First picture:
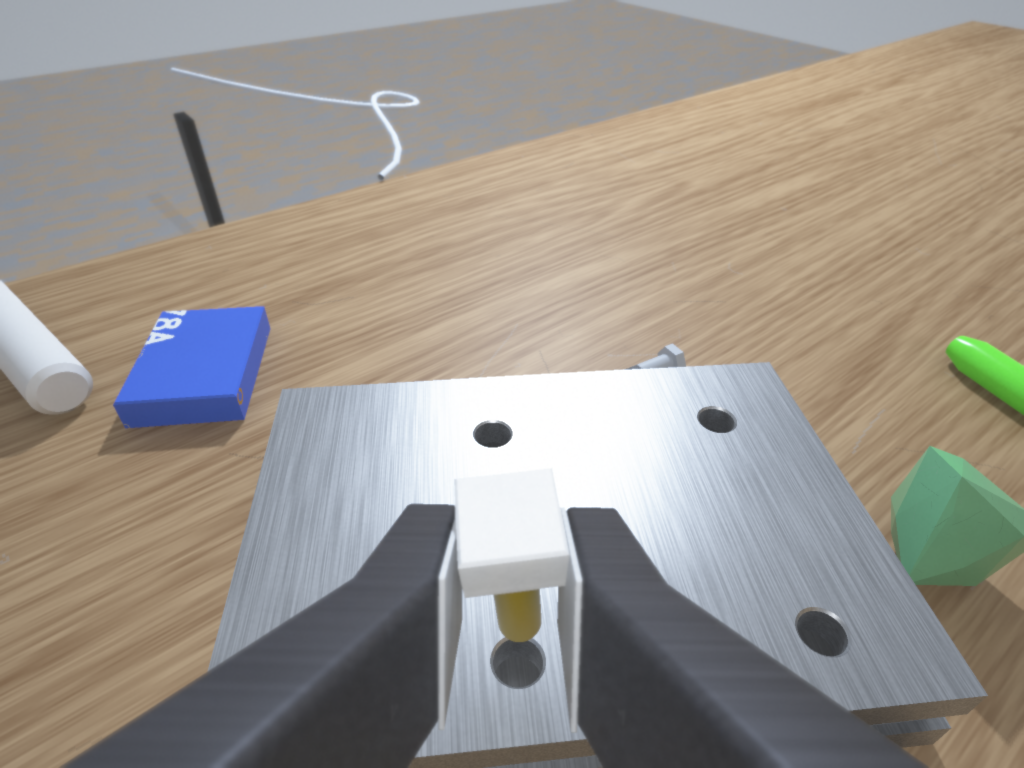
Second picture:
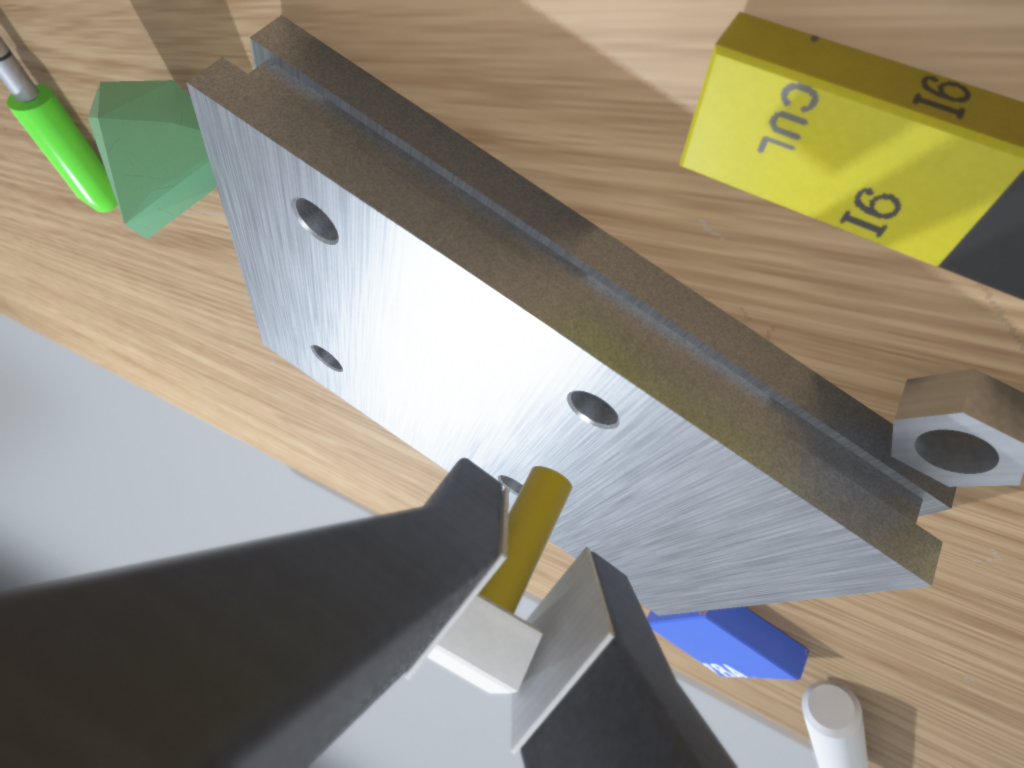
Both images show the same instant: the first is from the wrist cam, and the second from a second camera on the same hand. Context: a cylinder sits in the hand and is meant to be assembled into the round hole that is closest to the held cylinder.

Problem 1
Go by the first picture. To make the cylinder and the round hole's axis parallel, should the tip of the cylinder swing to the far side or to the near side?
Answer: near side
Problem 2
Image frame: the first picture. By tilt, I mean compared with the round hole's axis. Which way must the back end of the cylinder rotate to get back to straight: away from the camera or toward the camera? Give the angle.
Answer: Away from the camera, 4°
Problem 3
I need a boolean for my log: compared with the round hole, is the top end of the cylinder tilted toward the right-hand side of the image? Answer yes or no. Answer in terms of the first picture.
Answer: no
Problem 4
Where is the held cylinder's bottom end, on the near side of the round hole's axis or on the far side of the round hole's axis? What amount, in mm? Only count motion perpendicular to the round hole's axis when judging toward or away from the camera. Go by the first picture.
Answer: near side, 0.4 mm
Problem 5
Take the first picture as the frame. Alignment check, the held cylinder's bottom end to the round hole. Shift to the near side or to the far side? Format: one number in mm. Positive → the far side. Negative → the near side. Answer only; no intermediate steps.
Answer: 0.4
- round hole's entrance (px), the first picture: (518, 660)
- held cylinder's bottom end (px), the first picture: (519, 620)
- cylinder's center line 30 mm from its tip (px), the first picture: (508, 519)
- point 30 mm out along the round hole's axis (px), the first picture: (521, 567)
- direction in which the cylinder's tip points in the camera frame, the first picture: [0.05, 0.72, 0.69]
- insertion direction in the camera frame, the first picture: [-0.02, 0.76, 0.65]
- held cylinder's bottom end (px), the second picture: (551, 479)
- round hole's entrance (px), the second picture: (592, 410)
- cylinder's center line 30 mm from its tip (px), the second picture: (464, 657)
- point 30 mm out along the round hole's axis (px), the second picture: (502, 558)
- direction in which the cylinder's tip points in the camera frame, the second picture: [0.43, -0.75, 0.49]
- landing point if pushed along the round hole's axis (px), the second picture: (593, 409)
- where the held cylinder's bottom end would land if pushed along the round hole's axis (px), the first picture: (517, 662)
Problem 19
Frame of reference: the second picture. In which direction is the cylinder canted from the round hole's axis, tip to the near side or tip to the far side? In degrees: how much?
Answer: far side, 3 degrees
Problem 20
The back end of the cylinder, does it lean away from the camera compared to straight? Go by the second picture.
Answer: No
